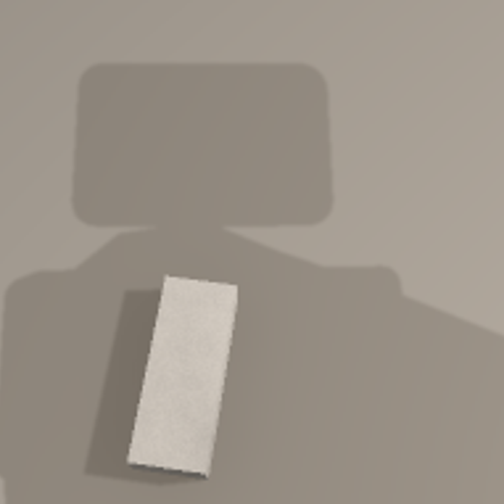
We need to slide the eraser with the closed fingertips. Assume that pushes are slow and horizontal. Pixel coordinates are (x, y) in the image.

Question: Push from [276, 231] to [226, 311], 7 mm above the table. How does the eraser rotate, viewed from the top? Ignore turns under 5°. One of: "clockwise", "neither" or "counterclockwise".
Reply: neither
